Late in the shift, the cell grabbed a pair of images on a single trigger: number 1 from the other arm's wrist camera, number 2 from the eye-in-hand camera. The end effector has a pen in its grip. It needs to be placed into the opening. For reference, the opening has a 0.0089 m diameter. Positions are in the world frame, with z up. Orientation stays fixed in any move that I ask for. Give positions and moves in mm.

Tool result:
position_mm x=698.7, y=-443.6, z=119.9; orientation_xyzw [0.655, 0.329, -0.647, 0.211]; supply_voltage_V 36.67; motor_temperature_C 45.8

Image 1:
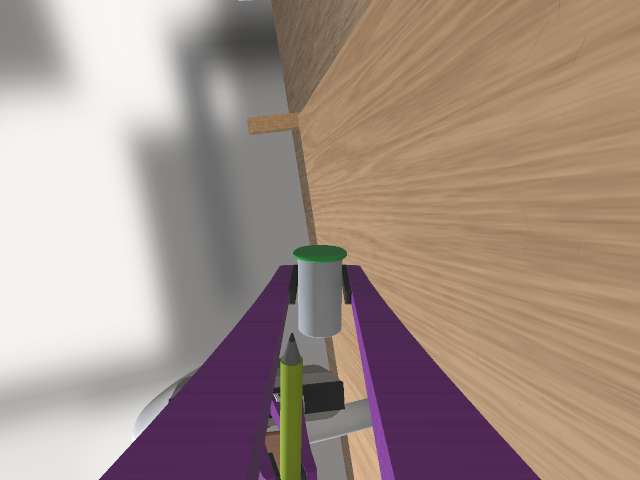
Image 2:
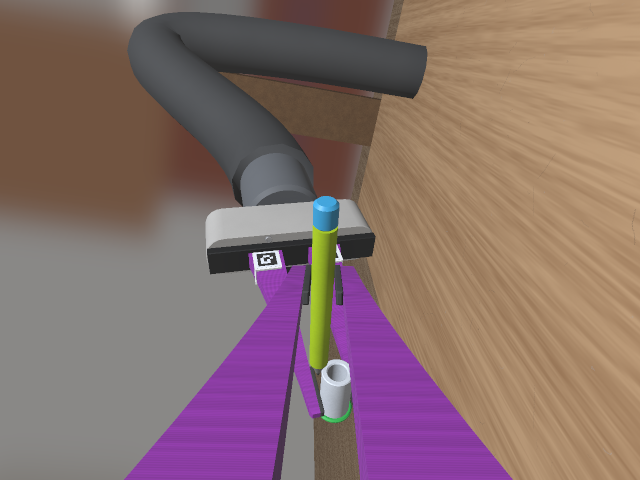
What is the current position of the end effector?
x=698.7, y=-443.6, z=119.9
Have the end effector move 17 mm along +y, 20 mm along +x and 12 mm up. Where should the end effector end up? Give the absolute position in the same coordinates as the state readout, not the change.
x=718.7, y=-426.6, z=131.9
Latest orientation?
[0.655, 0.329, -0.647, 0.211]
